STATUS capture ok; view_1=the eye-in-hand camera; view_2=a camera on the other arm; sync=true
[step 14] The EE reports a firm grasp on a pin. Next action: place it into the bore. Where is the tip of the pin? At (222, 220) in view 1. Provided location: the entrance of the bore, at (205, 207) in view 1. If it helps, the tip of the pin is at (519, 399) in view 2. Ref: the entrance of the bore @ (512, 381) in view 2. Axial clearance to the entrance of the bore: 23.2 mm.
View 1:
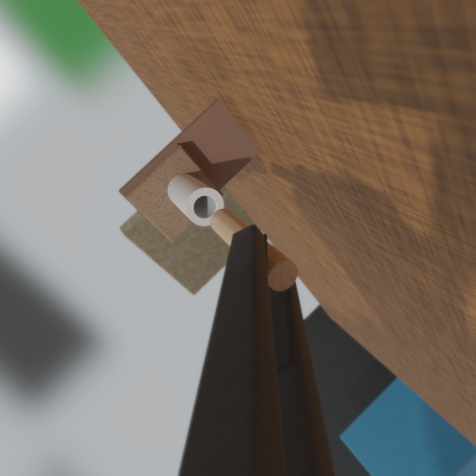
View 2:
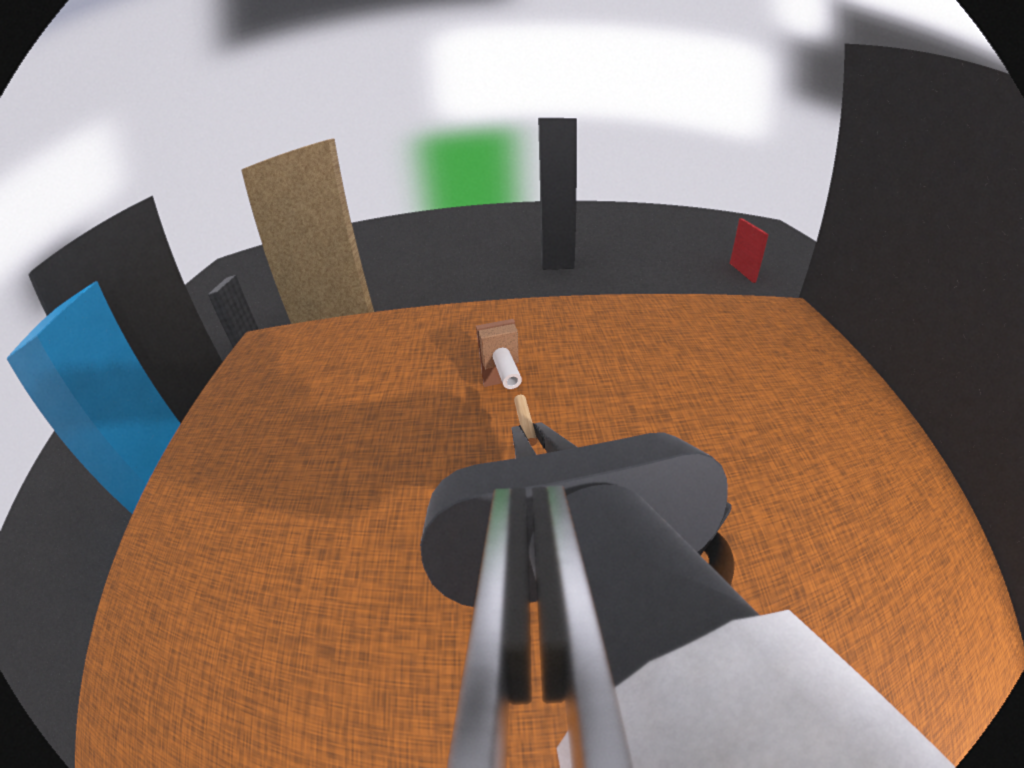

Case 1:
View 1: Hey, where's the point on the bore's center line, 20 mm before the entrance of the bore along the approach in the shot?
(219, 218)
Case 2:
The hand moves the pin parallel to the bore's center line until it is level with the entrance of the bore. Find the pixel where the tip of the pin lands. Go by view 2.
(512, 381)
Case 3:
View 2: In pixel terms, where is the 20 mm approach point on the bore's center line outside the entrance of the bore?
(518, 396)
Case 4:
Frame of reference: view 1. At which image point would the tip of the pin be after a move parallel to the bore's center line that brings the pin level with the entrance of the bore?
(205, 207)
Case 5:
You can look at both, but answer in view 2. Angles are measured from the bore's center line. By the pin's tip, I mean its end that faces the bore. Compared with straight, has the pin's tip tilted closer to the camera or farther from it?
Farther from the camera.
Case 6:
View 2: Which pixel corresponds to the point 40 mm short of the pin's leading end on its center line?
(529, 434)
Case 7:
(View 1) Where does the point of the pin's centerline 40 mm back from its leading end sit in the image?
(271, 265)
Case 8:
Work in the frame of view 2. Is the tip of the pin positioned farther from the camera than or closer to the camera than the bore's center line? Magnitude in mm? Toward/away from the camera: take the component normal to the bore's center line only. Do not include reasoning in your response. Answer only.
0 mm
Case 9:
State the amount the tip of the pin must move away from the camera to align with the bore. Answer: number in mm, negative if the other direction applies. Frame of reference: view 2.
0
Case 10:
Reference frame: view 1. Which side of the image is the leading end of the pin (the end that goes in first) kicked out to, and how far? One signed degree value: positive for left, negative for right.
3°
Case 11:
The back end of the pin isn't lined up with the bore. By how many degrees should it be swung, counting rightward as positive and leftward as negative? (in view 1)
-3°
